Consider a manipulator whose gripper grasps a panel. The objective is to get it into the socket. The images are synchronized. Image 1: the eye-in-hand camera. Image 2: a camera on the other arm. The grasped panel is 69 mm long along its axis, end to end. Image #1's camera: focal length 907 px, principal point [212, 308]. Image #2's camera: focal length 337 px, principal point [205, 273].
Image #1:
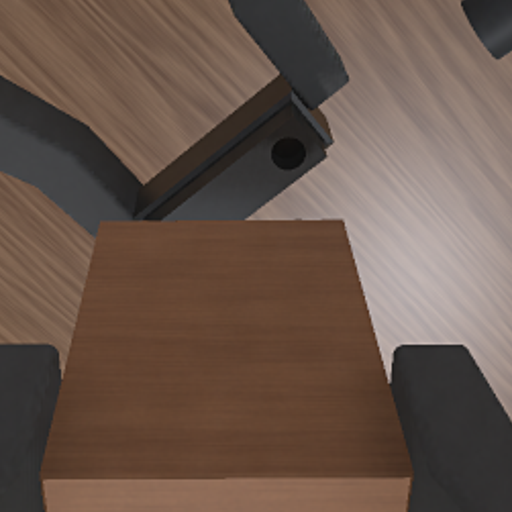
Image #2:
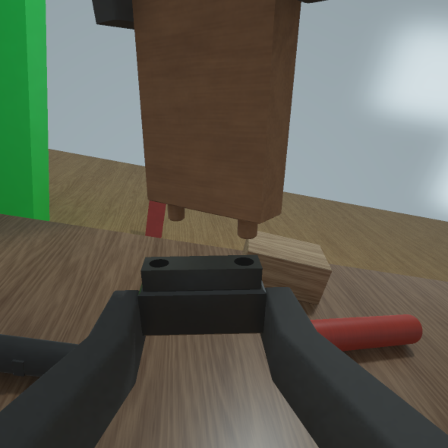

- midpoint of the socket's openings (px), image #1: [231, 197]
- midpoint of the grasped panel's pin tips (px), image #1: [221, 232]
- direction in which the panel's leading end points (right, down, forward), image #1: [0.00, -0.52, 0.85]
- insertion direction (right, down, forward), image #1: [0.01, -0.50, 0.86]
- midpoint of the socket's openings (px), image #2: [201, 262]
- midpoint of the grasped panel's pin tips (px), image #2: [209, 227]
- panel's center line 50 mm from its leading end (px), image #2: [209, 24]
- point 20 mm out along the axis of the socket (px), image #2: [200, 199]
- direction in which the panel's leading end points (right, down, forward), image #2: [0.00, 0.90, 0.43]
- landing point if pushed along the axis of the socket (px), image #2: [209, 262]
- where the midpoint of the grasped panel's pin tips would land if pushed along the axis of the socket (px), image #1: [221, 205]
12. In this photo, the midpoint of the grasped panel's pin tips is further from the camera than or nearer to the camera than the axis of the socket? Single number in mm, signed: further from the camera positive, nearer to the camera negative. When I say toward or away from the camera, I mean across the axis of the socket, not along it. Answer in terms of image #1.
+1.6
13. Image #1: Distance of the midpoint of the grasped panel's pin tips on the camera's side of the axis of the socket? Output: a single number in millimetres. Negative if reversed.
-1.6
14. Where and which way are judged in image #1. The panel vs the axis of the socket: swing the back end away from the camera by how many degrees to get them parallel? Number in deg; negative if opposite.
-1
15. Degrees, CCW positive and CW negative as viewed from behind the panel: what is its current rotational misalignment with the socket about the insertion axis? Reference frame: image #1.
-40°
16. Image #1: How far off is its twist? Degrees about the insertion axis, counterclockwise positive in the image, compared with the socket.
-40
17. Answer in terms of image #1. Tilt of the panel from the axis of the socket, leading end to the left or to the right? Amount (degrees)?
0°
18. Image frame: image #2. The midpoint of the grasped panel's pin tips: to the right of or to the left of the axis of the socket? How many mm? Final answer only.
right, 2.5 mm
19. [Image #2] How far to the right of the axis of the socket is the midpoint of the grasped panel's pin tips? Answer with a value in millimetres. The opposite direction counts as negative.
+2.5
